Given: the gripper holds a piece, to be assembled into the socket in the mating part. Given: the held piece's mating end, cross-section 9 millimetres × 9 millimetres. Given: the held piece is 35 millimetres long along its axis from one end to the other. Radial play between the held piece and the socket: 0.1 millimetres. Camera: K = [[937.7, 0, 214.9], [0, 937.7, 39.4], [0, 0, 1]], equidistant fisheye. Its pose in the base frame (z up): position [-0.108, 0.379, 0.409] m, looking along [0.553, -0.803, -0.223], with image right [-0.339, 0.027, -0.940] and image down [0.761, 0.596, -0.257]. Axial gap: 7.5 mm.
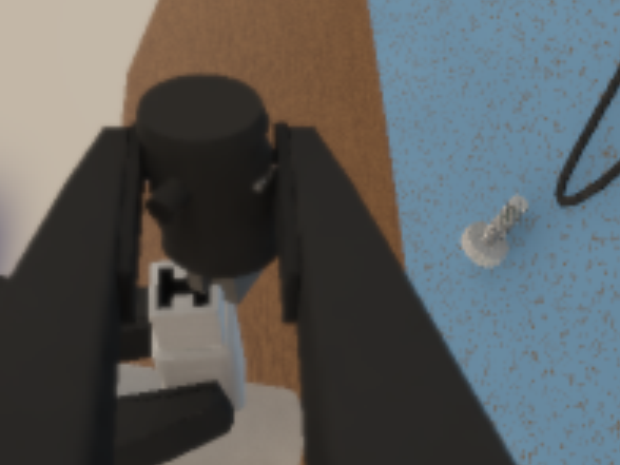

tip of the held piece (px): x=228, y=279
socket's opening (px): x=183, y=286
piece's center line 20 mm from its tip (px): x=212, y=186
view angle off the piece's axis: 44.4°
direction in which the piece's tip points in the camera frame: [0.13, 0.85, 0.52]
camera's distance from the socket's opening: 16.3 cm
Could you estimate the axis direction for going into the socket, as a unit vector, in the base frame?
[0.89, 0.00, -0.45]
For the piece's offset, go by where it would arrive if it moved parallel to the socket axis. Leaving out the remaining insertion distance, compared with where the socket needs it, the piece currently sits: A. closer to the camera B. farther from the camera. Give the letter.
A
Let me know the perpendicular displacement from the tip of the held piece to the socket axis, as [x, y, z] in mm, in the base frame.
[3.8, -5.6, 7.5]
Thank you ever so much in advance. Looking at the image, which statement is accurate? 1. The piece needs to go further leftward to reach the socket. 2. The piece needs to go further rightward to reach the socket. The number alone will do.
1
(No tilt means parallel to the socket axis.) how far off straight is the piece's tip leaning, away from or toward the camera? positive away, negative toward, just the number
-5.4°
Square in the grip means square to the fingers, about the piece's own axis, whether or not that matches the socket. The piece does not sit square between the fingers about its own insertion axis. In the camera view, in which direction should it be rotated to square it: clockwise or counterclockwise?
Counterclockwise
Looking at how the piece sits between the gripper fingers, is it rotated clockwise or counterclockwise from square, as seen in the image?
Clockwise
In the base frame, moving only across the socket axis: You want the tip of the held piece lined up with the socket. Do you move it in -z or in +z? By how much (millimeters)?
+z, 7.5 mm
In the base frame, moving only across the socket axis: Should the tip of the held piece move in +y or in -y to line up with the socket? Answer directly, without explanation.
-y
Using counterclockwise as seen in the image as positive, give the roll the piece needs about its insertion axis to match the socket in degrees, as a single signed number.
30.8
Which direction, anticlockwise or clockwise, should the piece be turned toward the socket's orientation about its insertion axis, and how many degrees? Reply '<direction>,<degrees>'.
anticlockwise,30.8
